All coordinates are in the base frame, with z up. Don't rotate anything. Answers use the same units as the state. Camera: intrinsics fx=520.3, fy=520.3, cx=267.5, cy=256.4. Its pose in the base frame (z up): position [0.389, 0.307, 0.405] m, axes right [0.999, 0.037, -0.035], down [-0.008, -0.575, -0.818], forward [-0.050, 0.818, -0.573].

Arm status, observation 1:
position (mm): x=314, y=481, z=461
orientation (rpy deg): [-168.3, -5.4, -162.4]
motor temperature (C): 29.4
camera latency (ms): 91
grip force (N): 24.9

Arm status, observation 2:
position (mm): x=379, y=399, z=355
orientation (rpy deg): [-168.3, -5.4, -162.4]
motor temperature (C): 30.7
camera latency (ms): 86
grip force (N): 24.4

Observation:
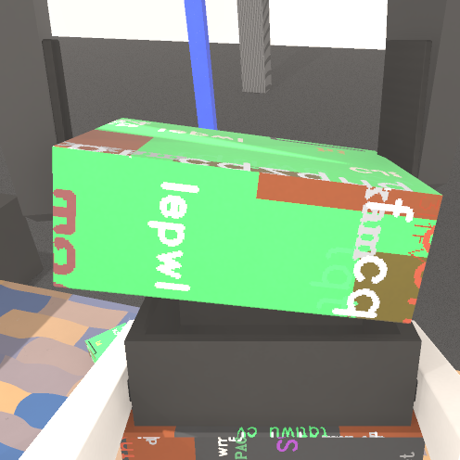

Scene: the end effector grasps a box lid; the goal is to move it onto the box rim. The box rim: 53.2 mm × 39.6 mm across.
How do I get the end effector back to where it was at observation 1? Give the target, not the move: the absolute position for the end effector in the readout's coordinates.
x=314, y=481, z=461
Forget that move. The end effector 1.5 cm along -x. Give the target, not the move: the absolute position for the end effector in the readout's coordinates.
x=364, y=399, z=355
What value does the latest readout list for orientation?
[-168.3, -5.4, -162.4]
